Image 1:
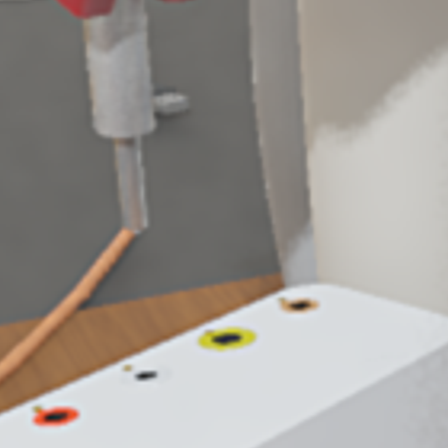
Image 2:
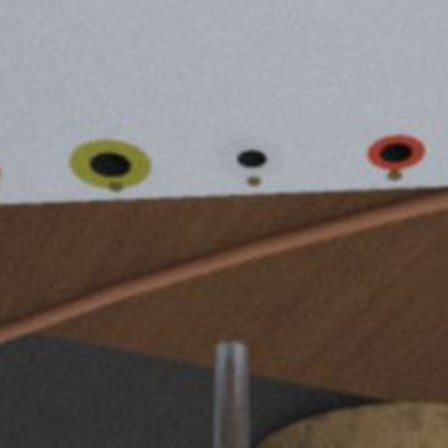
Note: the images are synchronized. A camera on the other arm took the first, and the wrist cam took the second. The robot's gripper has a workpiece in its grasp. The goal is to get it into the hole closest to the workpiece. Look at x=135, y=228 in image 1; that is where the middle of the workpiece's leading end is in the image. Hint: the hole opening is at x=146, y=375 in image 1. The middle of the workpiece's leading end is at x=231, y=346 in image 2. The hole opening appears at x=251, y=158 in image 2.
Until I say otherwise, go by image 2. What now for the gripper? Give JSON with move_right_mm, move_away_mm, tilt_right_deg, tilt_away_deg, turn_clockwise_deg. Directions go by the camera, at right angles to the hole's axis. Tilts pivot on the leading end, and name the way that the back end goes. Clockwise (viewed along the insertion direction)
{"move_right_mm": 2.7, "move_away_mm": -1.2, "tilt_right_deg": -1, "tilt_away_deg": 4, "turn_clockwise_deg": 0}
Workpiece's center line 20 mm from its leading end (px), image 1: x=124, y=116
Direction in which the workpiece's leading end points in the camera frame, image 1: [-0.03, 0.88, 0.48]
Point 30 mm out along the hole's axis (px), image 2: x=253, y=369
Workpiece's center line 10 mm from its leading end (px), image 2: x=231, y=428
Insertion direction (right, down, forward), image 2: [0.01, -0.70, 0.72]
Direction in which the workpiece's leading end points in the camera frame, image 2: [0.00, -0.65, 0.76]
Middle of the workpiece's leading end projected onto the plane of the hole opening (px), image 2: x=232, y=164
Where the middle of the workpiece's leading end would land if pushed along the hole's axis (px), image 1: x=154, y=369

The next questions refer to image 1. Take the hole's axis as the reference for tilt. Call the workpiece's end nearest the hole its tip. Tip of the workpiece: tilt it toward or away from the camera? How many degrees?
Toward, 4°

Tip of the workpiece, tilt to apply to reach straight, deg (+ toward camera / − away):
4°

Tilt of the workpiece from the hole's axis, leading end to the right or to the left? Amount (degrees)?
2° left

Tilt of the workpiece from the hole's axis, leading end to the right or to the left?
Left
